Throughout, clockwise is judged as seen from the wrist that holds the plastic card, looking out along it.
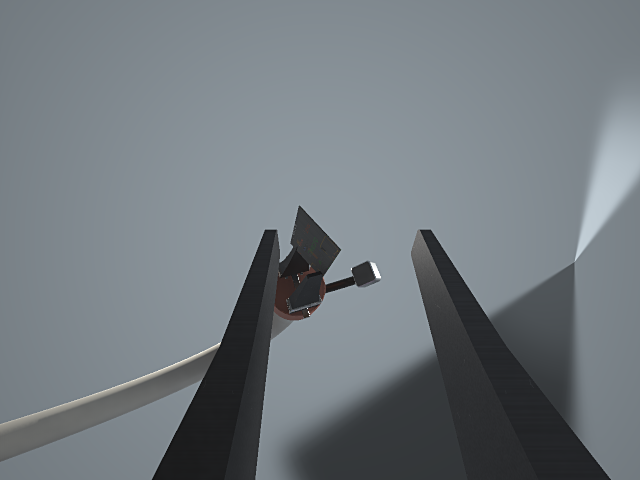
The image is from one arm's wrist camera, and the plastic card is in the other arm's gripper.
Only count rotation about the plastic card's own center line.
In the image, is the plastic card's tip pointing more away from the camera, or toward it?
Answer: toward
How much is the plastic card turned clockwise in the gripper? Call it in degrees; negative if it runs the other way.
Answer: 25
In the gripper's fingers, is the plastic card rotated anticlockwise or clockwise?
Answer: clockwise
